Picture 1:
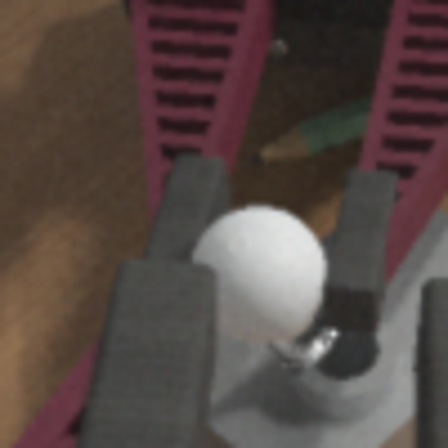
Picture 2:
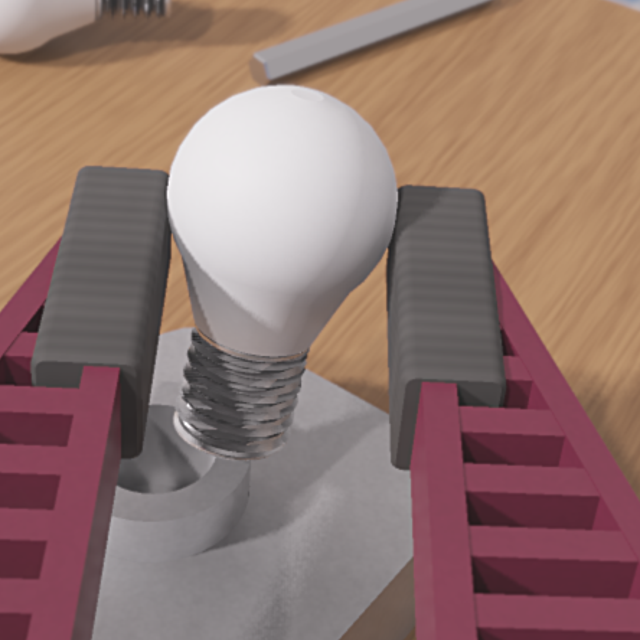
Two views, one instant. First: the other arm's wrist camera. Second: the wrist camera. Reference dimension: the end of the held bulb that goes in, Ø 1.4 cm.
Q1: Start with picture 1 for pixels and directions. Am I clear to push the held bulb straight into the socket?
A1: Not yet. Swing the held bulb's top 11.9° right and 11.9° farther from the camera, pivoting on its bottom. Move the held bulb 8.3 mm right and 2.5 mm closer to the camera. Then push it straight in.
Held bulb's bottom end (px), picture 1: (302, 337)
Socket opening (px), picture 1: (344, 351)
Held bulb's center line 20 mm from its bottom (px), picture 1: (273, 296)
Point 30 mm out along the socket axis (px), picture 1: (333, 257)
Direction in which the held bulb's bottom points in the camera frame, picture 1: [0.17, 0.43, 0.88]
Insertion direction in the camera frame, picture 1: [0.01, 0.64, 0.77]
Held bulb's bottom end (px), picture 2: (230, 430)
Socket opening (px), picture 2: (155, 447)
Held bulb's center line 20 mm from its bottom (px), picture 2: (265, 278)
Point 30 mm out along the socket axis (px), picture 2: (158, 248)
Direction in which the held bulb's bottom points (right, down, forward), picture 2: [-0.24, 0.91, 0.33]
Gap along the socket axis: 3.5 mm
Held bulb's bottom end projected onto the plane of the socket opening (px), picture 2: (228, 452)
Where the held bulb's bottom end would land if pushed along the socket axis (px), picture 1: (303, 348)
